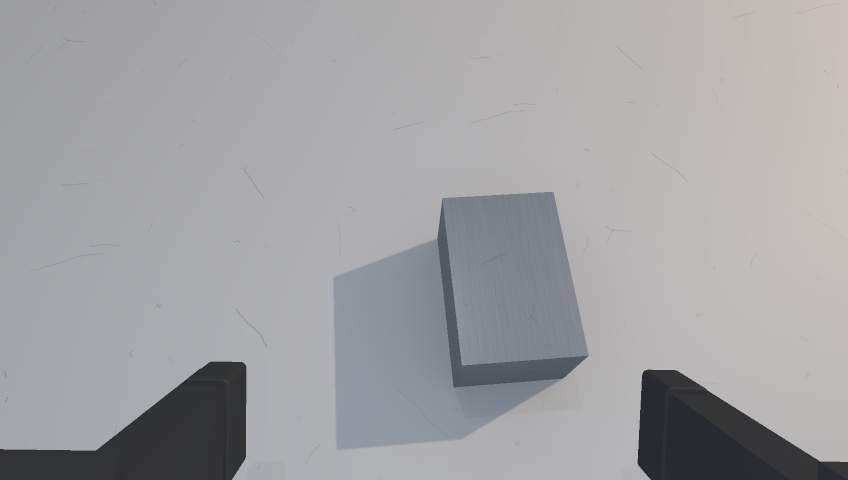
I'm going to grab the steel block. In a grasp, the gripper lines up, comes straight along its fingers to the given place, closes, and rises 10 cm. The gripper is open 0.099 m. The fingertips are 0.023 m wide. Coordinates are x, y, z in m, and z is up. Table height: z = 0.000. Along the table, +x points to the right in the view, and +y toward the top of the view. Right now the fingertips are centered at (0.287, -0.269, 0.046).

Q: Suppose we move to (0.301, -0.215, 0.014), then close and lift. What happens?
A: It's held firmly, and lifts cleanly.

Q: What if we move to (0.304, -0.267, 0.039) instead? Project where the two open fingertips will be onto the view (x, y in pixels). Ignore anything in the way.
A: (322, 407) and (693, 413)

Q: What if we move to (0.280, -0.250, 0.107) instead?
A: (132, 232) and (712, 246)
